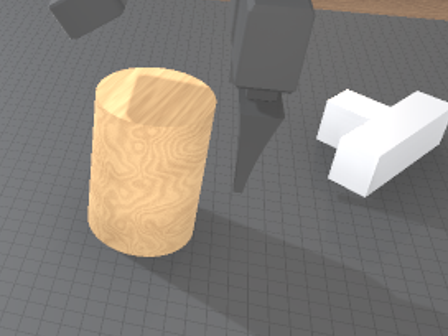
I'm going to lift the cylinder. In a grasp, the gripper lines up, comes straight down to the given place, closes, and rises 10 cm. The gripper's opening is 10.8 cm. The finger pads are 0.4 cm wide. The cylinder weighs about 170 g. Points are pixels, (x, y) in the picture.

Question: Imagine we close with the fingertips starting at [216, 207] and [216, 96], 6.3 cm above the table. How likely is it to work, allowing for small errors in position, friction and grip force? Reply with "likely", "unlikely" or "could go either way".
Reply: unlikely
